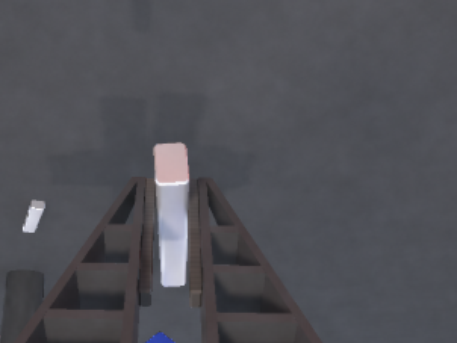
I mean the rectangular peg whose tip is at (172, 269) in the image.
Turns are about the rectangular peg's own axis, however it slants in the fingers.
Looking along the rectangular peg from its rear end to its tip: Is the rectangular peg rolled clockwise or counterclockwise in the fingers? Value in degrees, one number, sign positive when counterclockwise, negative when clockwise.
4
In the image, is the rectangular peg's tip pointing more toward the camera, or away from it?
Away
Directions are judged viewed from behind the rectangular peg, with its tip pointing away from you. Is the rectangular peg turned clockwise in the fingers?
No
